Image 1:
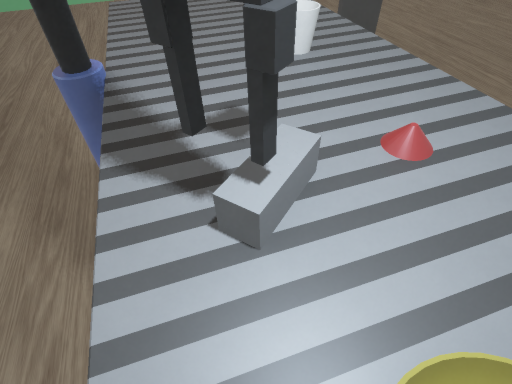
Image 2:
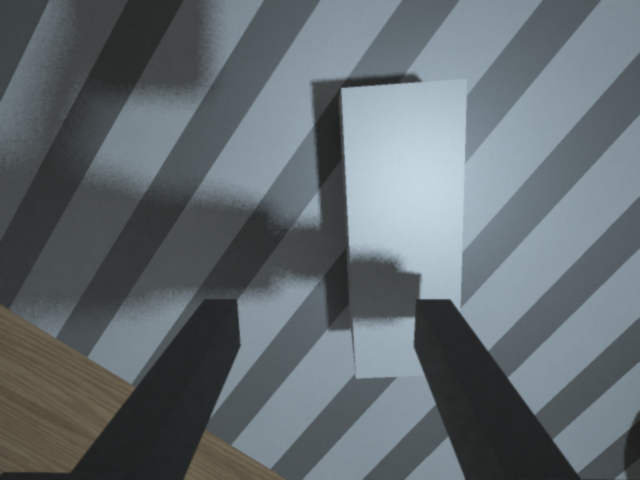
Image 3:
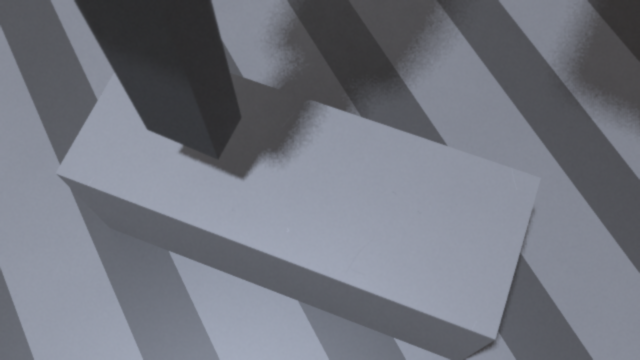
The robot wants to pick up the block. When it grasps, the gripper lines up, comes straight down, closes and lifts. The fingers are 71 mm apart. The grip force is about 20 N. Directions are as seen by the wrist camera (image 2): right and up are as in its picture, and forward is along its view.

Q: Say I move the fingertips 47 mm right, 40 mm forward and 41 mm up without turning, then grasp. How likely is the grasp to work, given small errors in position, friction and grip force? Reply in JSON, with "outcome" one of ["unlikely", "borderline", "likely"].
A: {"outcome": "borderline"}
